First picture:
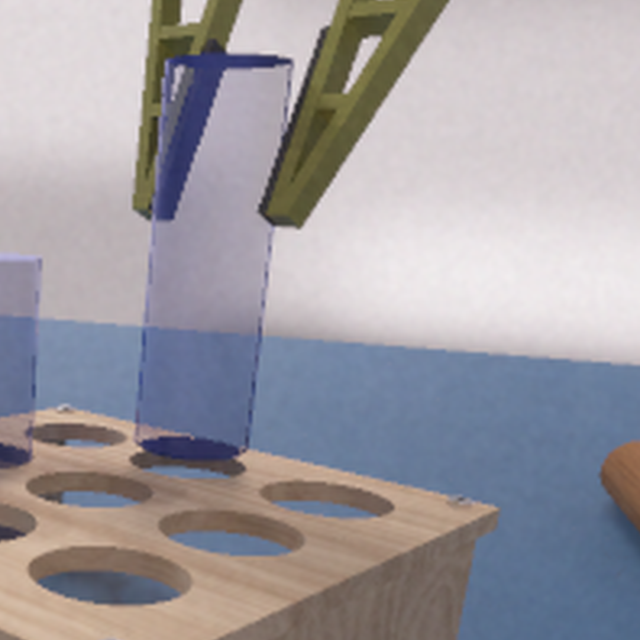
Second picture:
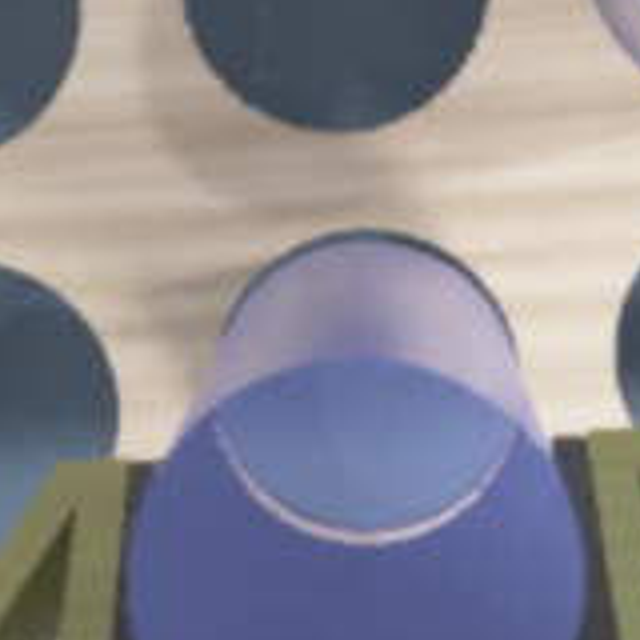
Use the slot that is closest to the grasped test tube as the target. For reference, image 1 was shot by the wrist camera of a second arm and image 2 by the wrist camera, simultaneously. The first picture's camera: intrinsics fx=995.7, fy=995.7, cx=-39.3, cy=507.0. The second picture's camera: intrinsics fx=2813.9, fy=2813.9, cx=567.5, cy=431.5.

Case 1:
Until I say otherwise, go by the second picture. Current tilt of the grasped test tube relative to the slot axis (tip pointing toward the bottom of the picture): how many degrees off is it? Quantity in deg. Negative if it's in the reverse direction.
0.0
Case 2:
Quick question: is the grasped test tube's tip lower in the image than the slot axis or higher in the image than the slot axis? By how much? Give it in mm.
lower, 0.3 mm
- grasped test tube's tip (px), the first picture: [190, 448]
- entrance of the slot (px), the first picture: [187, 463]
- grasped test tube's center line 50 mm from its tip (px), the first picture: [214, 208]
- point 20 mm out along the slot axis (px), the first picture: [196, 372]
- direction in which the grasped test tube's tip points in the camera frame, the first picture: [-0.03, 0.95, 0.30]
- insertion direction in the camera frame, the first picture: [-0.03, 0.95, 0.30]
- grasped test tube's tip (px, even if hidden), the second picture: [366, 391]
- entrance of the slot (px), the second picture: [367, 382]
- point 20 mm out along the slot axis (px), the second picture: [366, 416]
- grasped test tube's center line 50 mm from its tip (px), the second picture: [361, 496]
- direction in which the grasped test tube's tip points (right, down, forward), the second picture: [-0.06, -0.15, 0.99]
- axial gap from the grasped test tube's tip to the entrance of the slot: 3.4 mm
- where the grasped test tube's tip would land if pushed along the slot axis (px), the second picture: [367, 386]
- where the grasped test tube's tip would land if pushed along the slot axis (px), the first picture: [188, 463]
